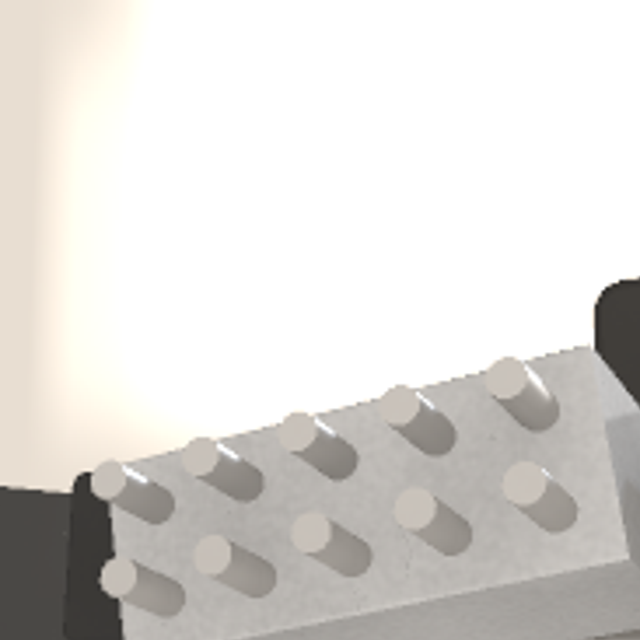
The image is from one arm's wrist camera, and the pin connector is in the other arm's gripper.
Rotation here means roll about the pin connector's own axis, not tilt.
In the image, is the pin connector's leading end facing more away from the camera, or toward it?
Toward

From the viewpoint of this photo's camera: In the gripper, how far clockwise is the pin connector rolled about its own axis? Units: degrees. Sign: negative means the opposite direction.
-10
